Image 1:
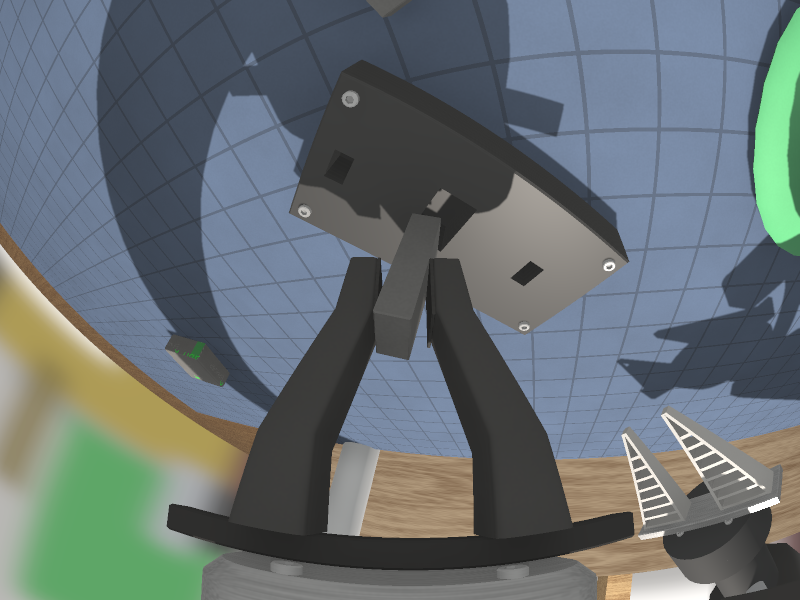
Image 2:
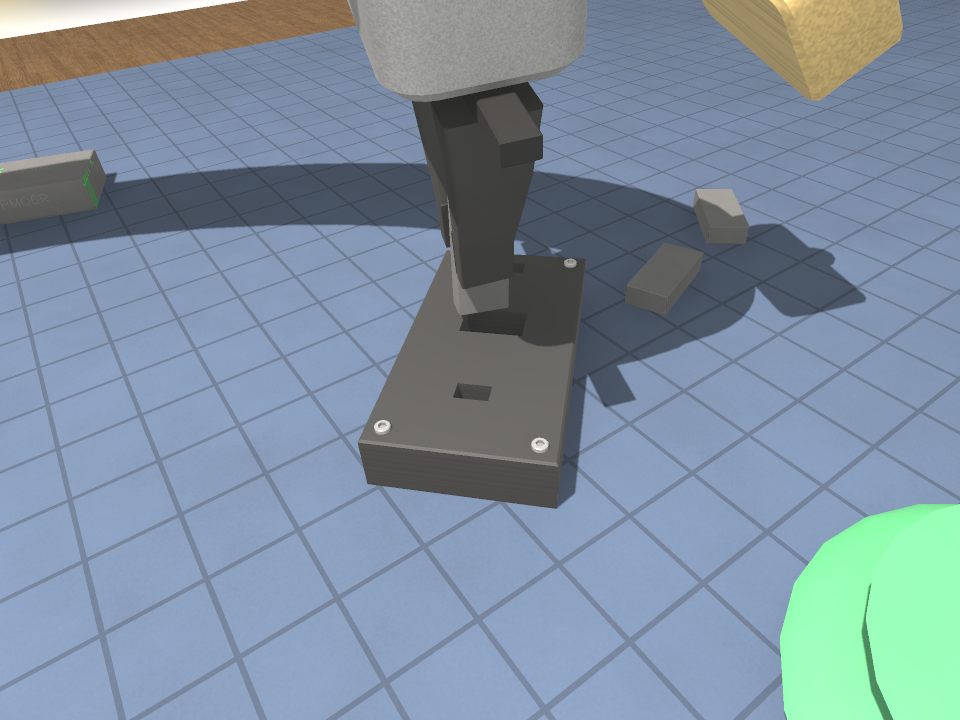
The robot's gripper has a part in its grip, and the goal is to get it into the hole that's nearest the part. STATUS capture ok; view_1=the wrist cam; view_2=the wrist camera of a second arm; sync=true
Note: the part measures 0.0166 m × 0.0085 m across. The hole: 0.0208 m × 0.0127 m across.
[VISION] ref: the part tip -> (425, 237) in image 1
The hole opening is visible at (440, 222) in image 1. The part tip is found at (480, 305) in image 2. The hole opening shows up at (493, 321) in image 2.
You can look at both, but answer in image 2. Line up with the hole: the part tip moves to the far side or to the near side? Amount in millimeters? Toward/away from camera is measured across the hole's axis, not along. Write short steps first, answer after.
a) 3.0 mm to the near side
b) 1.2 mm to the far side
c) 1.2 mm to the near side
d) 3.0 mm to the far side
Image 2: leading end at (480, 305), hole at (493, 321)
Image 1: leading end at (425, 237), hole at (440, 222)
Let g be the gap along the axis, d the offset away from image 2's camera, and s the offset to the right in image 2
s ≈ -4.0 mm
In image 2 it looks 5.5 mm out along the axis: 0.81 g + 0.59 d + 0.01 s = 5.5
In image 1 it looks -3.6 mm across the axis (right is positive): -0.98 d + 0.17 s = -3.6
Solving: g = 4.7 mm, d = 3.0 mm
So: a

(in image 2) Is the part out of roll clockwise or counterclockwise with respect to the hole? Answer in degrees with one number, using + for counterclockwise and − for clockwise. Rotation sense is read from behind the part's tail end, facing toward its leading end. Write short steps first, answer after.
Across its leading end, its midline runs from (456, 309) to (504, 301)
Matched to the hole, that would run from (456, 303) to (505, 307)
So it's rolled about 26° counterclockwise
So: +26

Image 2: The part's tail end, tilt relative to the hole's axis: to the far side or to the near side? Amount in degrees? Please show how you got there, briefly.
If it were straight, the part would be seen about 55° from end-on
It's seen about 58° from end-on
Its tail end leans 58 - 55 = 3° to the far side, so its leading end points to the near side
So: 3° to the far side

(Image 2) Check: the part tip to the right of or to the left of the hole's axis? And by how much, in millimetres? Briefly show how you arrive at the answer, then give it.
Leading end at (480, 305), hole at (493, 321)
Gap along the axis ≈ 4.7 mm
Pushed straight in, it lands at (481, 317)
Its miss has a component of 12.1 px left
Scale that way ≈ 2.99 px/mm
Offset = 12.1 / 2.99 = 4.0 mm
So: 4.0 mm left

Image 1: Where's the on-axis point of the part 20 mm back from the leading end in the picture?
(410, 283)

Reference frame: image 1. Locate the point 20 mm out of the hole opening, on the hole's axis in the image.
(431, 266)

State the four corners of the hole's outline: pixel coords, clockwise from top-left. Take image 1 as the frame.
(440, 187), (477, 209), (440, 251), (407, 233)

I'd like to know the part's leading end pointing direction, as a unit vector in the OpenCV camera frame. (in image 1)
[0.25, -0.72, 0.64]

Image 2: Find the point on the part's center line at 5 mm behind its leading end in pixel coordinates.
(480, 292)

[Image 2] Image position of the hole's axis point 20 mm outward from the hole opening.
(492, 270)

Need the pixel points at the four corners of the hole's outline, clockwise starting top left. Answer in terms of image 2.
(467, 308), (527, 313), (522, 336), (459, 330)

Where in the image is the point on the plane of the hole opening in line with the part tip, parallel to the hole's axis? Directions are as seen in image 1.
(427, 228)

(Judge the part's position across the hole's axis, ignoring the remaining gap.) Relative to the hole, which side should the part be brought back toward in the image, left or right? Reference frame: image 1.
Right

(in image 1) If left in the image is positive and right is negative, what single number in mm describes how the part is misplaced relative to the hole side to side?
+3.5 mm
